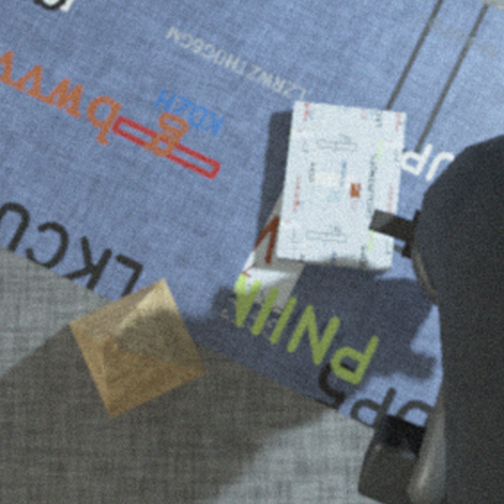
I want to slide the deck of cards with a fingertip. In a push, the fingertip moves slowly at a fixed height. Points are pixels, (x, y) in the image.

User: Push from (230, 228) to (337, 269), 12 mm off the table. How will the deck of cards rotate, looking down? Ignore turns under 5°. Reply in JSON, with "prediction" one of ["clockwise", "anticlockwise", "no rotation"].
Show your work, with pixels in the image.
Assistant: In the image, it goes mostly right.
The center of mass is at (341, 186).
The push's line passes below the center of mass.
Pushing right, below the center of mass, turns it counterclockwise.
Answer: {"prediction": "anticlockwise"}
